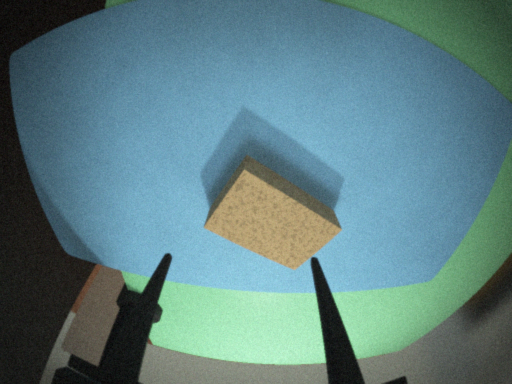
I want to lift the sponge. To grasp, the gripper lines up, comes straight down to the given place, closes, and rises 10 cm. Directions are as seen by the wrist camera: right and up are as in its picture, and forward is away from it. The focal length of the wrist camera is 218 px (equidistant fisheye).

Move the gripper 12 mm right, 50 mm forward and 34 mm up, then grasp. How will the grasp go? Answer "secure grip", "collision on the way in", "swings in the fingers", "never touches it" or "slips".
never touches it

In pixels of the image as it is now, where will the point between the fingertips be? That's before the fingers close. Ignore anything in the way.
(260, 192)

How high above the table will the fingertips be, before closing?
36 mm
